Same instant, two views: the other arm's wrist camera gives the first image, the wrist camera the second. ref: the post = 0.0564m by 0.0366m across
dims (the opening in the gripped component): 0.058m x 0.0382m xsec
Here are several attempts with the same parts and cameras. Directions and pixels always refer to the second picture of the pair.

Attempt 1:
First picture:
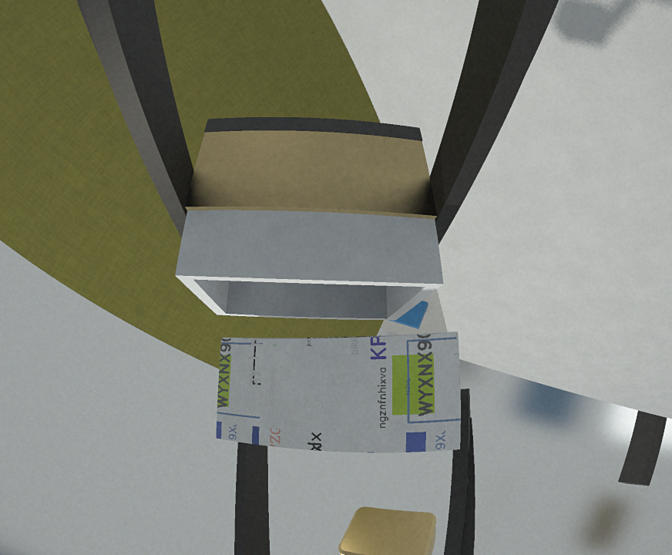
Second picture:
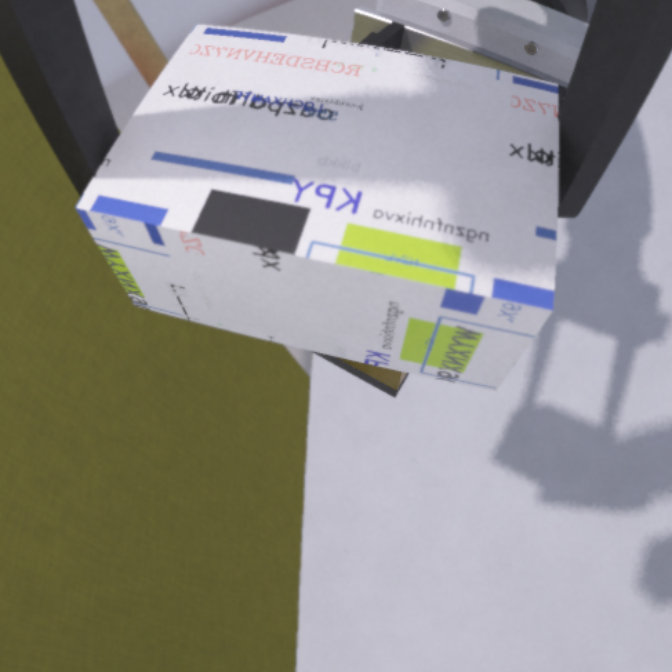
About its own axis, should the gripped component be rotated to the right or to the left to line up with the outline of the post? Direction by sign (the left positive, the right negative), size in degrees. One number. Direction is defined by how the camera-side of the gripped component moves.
16.8
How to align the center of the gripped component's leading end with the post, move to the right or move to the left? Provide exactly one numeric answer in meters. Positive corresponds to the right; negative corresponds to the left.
-0.0007
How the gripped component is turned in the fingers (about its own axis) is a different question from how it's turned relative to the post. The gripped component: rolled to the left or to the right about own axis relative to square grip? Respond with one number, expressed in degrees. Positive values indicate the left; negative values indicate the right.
14.7
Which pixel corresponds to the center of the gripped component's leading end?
(338,245)

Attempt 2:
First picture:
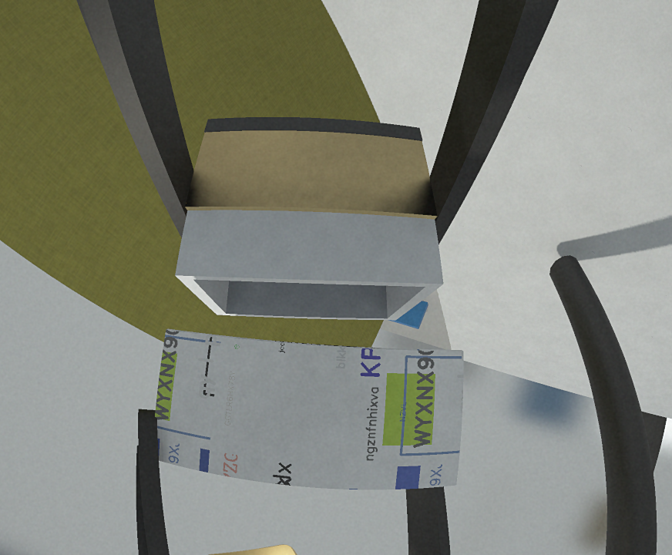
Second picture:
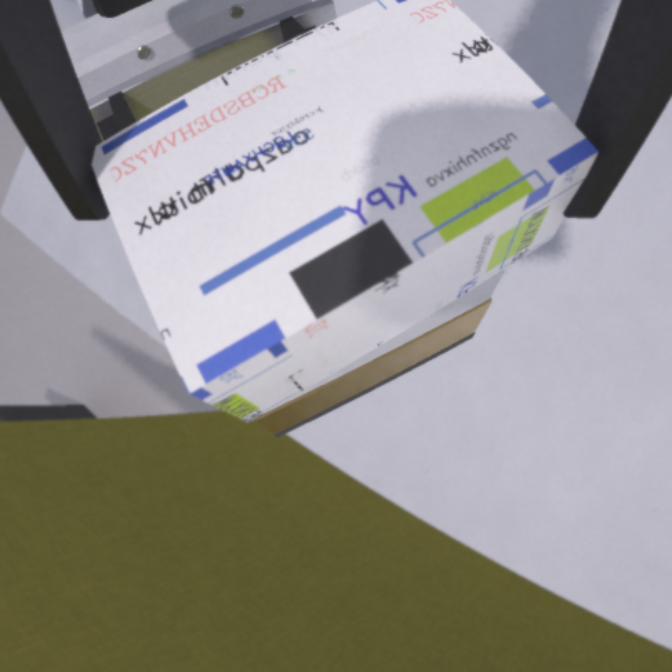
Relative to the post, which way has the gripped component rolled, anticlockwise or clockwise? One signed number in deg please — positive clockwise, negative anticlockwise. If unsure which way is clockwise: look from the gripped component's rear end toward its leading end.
-3.5
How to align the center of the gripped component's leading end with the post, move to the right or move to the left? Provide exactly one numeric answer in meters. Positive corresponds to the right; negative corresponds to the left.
-0.0026
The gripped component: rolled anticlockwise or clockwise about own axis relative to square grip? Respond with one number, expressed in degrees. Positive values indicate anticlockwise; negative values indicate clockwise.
29.7
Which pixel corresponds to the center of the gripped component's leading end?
(346,233)
